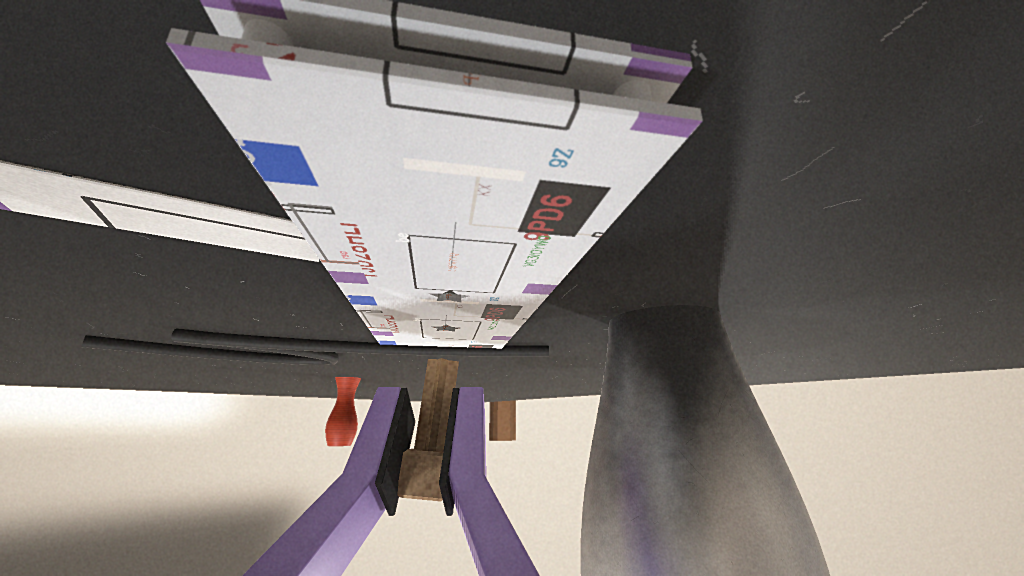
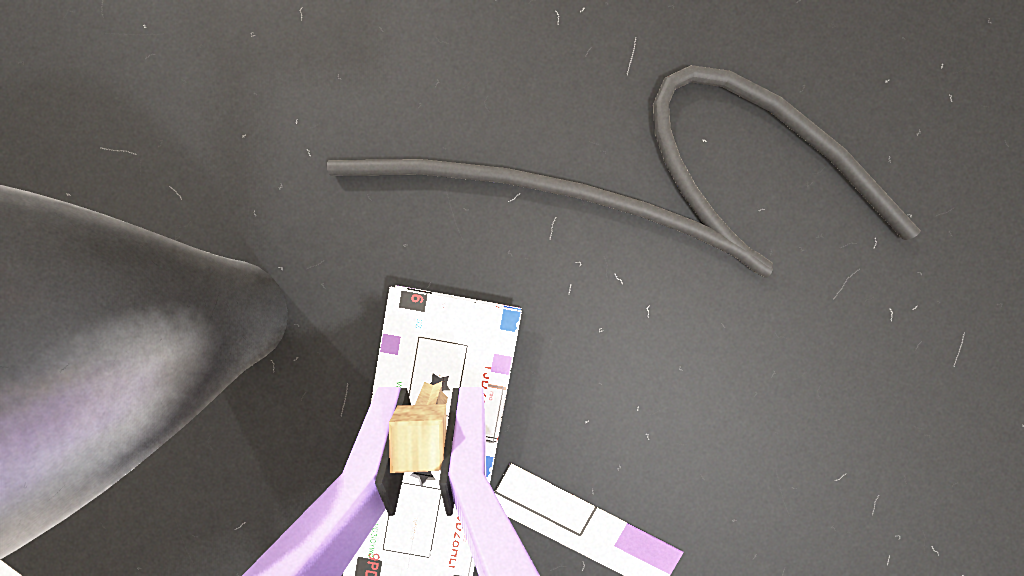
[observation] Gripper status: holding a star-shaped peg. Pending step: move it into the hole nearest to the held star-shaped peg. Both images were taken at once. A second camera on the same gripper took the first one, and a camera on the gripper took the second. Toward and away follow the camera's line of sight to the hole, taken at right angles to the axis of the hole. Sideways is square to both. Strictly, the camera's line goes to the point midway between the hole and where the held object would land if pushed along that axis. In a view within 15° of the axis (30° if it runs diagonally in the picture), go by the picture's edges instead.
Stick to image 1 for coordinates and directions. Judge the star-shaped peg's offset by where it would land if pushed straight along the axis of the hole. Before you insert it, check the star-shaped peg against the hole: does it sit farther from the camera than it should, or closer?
Farther
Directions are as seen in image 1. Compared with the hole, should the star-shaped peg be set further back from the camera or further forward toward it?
Further forward
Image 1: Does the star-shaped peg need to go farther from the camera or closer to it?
Closer to the camera, by 0.7 mm.
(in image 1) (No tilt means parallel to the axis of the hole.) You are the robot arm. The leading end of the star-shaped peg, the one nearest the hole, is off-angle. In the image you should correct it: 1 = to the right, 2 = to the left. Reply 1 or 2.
2
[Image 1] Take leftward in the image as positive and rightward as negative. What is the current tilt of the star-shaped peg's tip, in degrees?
-5°
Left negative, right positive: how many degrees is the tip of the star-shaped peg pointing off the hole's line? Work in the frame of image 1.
5°
